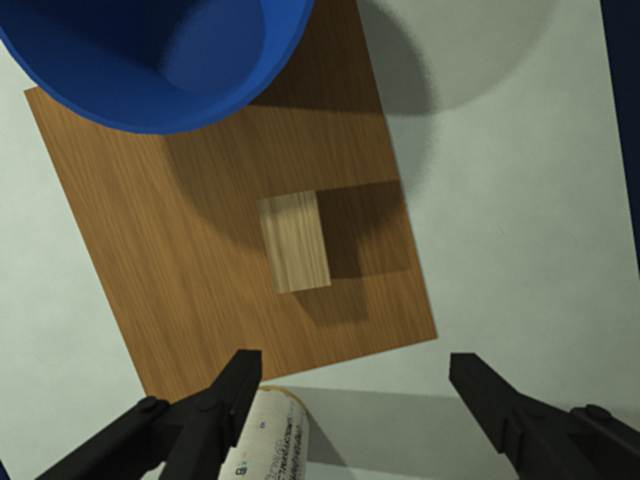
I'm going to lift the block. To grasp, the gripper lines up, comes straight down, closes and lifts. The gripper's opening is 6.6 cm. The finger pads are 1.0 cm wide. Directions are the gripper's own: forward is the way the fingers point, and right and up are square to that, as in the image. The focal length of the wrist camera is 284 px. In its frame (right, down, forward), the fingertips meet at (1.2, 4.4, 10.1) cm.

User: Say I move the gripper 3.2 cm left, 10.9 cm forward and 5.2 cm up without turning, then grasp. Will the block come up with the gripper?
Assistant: Yes

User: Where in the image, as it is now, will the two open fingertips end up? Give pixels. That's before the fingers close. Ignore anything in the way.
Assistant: (250, 206) and (343, 206)

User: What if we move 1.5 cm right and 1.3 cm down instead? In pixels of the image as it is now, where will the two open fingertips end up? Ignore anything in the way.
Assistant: (305, 396) and (489, 399)

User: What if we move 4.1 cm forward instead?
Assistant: (280, 316) and (414, 317)

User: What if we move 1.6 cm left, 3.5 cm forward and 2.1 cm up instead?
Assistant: (244, 278) and (384, 280)

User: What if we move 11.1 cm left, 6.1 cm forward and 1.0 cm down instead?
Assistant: (99, 315) and (210, 316)

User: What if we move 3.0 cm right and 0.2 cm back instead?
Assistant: (346, 367) and (538, 370)

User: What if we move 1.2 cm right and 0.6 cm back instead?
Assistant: (294, 374) and (494, 377)
